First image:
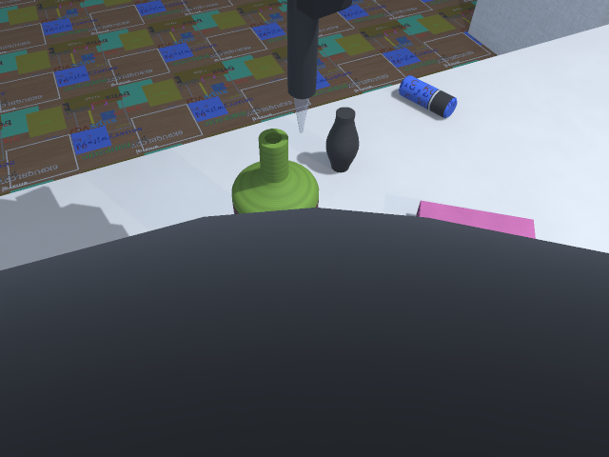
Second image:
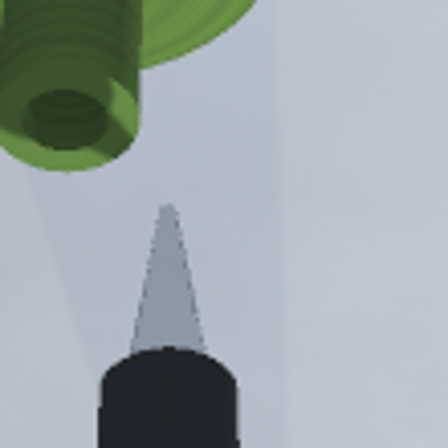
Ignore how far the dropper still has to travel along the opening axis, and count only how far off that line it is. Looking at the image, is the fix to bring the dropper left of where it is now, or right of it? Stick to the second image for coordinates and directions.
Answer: The fix is to bring it left.
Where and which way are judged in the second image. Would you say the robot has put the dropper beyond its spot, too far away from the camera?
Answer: Yes
